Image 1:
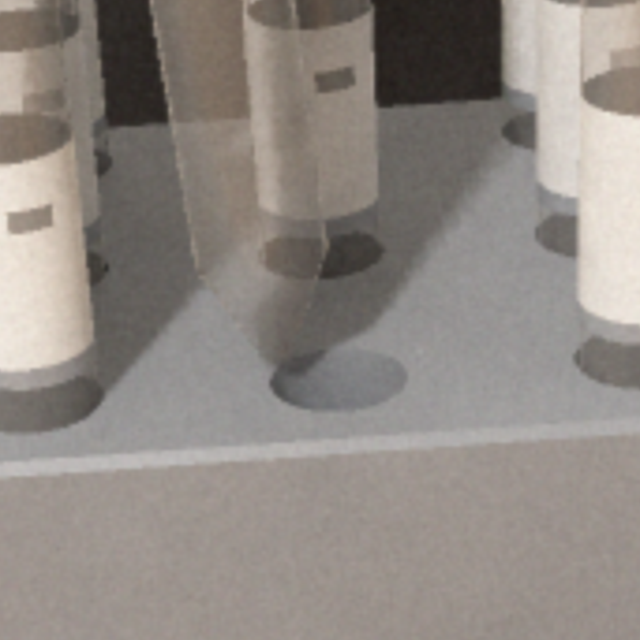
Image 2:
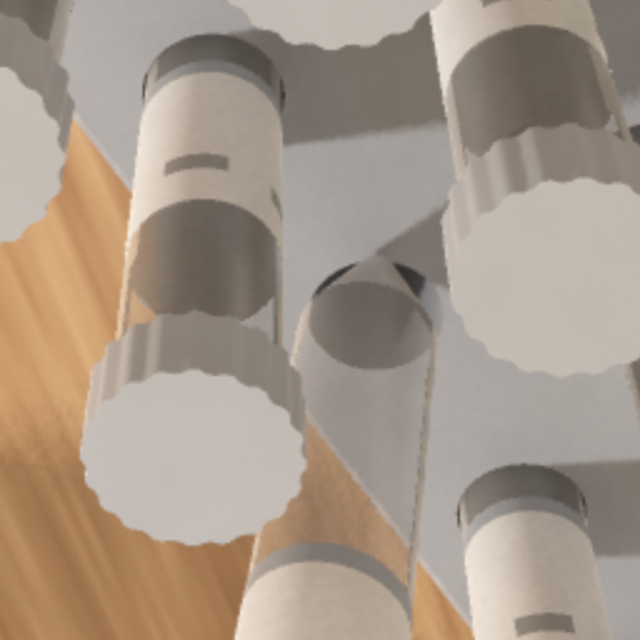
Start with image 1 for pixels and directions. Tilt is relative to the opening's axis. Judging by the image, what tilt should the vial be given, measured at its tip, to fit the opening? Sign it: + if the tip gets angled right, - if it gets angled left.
-4°
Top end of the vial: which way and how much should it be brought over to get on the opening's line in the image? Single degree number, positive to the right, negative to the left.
4°
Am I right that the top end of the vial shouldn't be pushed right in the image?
No
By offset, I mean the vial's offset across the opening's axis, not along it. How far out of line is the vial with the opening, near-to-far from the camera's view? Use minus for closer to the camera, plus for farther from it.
+3 mm
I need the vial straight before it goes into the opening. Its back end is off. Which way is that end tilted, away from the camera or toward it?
Toward the camera.
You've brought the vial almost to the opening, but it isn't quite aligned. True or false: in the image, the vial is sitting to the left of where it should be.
True
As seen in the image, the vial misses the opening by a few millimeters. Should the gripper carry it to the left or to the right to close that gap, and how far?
To the right, 6 mm
